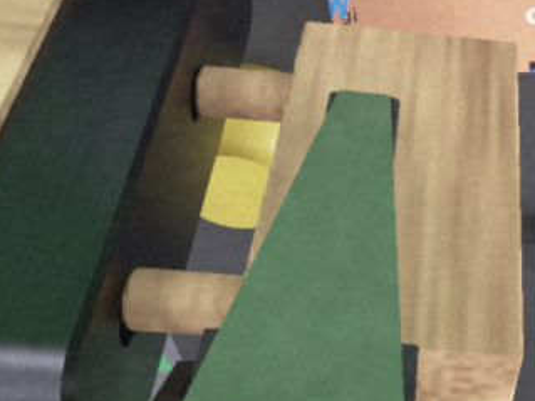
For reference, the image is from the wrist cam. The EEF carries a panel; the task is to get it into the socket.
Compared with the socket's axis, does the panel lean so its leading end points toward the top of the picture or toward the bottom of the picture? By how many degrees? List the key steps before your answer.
Leading end at (168, 183)
50 mm back along its center line: (508, 212)
If it were straight, that would be at (508, 212)
The difference has a component of 0.0 px toward the bottom of the picture
At about 6.66 px/mm, that's 0.0 / 6.66 = 0.0 mm
Its back end leans asin(0.0 / 50) = 0° that way
=> 0°
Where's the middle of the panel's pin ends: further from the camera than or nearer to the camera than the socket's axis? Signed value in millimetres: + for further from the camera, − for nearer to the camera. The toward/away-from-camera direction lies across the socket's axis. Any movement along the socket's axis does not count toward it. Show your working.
Leading end at (168, 183), socket at (166, 193)
Gap along the axis ≈ 0.6 mm
Pushed straight in, it lands at (164, 183)
Its miss has a component of 3.2 px nearer to the camera
Scale that way ≈ 1.7 px/mm
Offset = 3.2 / 1.7 = 1.9 mm
=> -1.9
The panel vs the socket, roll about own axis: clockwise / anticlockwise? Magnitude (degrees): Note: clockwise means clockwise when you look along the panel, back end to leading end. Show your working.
Across its leading end, its midline runs from (122, 322) to (205, 75)
Matched to the socket, that would run from (123, 329) to (204, 67)
So it's rolled about 4° clockwise
=> 4° clockwise
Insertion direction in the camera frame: [-0.99, -0.09, -0.08]
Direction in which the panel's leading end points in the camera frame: [-0.99, -0.09, -0.08]
